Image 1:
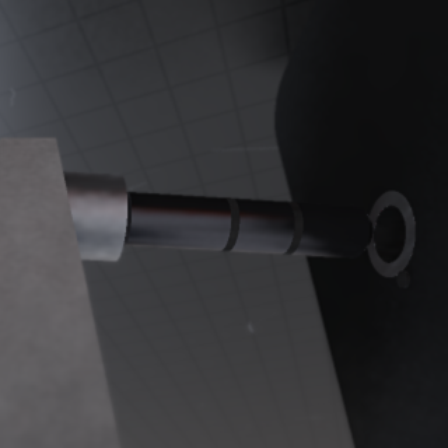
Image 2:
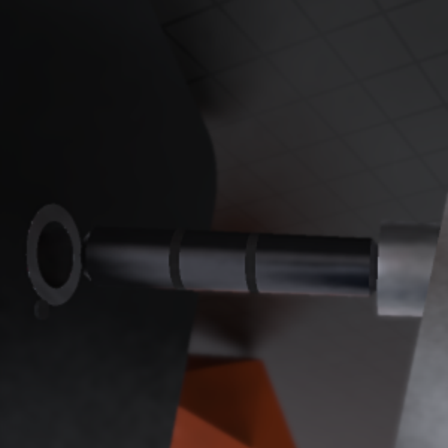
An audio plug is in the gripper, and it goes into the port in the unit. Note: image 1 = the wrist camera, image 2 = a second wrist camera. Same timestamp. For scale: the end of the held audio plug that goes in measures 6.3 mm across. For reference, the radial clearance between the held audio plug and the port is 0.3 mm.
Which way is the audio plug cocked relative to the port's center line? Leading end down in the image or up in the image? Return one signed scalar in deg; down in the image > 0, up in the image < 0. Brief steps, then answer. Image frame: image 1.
Leading end at [362, 232]
30 mm back along its center line: [117, 218]
If it were straight, that would be at [114, 227]
The difference has a component of 8.9 px up in the image
At about 8.45 px/mm, that's 8.9 / 8.45 = 1.1 mm
Its tail end leans asin(1.1 / 30) = 2° that way, so its leading end points down in the image
=> +2

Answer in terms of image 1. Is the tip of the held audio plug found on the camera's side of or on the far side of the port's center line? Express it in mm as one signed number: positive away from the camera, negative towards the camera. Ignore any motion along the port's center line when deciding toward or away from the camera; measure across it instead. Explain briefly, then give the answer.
Image 1: leading end at [362, 232], port at [389, 234]
Image 2: leading end at [90, 255], port at [55, 254]
Let g be the gap along the axis, d the offset away from image 1's camera, and s the offset downward in image 1
s ≈ -0.2 mm
In image 1 it looks 2.9 mm out along the axis: 0.87 g + 0.49 d = 2.9
In image 2 it looks 0.0 mm across the axis (down is positive): -0.9 d + 0.44 s = 0.0
Solving: g = 3.4 mm, d = -0.1 mm
=> -0.1

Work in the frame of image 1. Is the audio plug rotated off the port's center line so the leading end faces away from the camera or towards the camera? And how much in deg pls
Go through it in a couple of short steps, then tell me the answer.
If it were straight, the audio plug would be seen about 62° from end-on
It's seen about 60° from end-on
Its tail end leans 62 - 60 = 2° towards the camera, so its leading end points away from the camera
=> 2 deg away
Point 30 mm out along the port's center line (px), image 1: [143, 229]
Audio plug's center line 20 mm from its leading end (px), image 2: [285, 263]
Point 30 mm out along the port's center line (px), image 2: [346, 259]
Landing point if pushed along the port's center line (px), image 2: [56, 254]
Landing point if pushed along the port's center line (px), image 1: [390, 232]
